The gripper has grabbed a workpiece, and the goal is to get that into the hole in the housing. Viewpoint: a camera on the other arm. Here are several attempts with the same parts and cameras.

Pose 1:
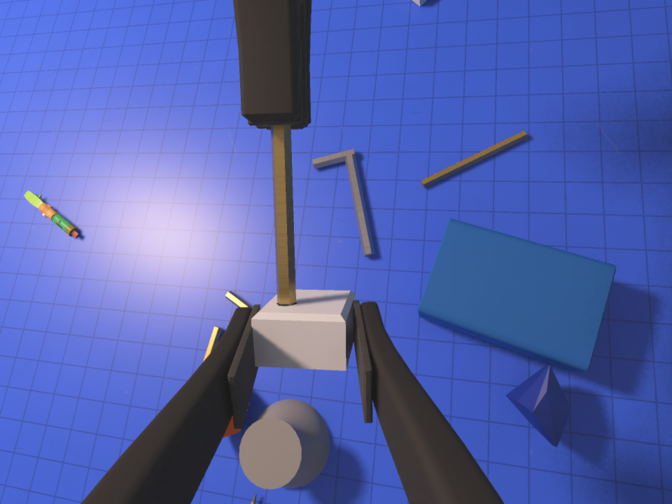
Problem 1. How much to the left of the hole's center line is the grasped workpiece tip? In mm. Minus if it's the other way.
0.0
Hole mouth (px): (286, 303)
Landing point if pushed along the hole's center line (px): (286, 303)

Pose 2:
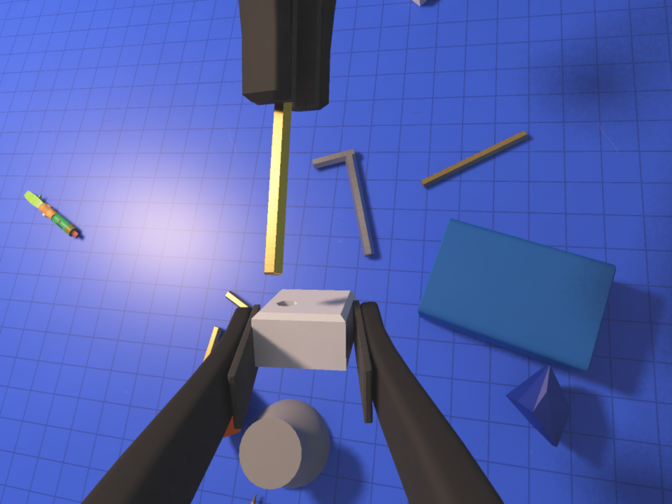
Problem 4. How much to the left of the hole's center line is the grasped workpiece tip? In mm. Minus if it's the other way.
3.8
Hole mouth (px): (286, 303)
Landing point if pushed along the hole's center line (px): (274, 310)

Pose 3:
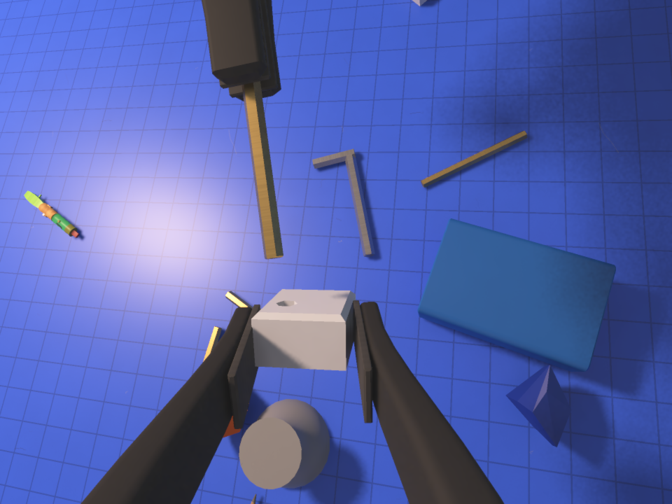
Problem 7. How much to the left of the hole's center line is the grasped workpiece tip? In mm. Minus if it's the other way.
3.3
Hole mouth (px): (286, 303)
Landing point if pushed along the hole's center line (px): (275, 304)

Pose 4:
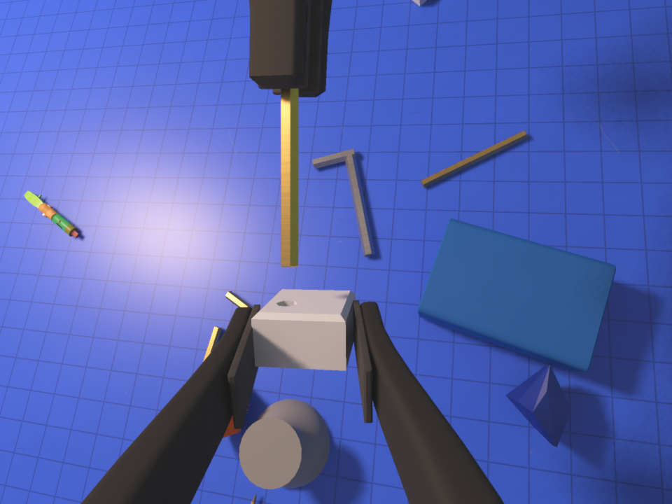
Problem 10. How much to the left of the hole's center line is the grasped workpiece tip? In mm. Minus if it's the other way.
-1.2
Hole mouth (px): (286, 303)
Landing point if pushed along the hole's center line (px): (290, 303)

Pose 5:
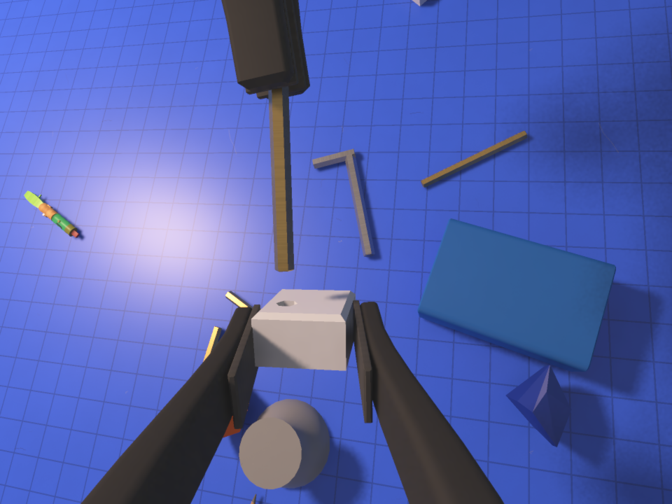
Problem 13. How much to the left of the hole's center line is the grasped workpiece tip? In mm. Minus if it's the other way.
0.3
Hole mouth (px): (286, 303)
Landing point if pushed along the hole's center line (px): (285, 303)

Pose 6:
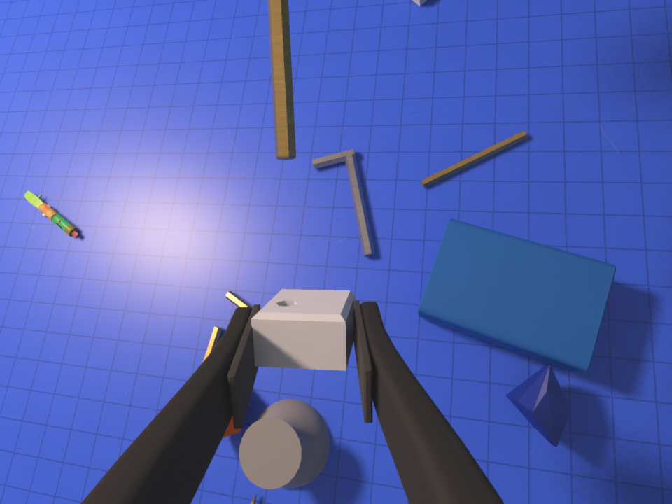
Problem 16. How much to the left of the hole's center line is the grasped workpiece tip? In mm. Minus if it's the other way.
-1.2
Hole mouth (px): (286, 303)
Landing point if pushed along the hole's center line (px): (290, 306)

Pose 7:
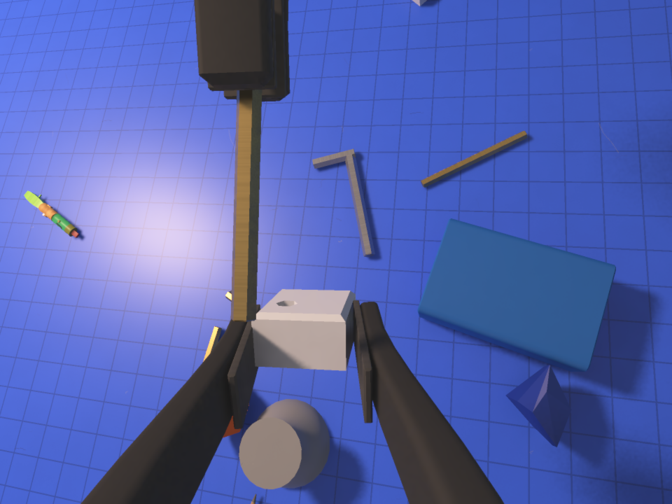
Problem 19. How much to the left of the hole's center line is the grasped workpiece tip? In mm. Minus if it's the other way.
11.4
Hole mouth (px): (286, 303)
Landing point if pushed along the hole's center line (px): (244, 345)

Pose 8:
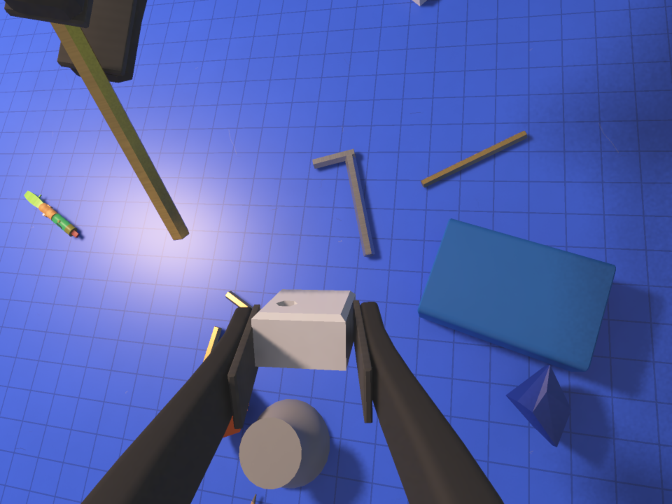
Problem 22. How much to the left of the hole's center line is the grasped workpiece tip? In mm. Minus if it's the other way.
30.7
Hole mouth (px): (286, 303)
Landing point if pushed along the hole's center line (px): (186, 300)
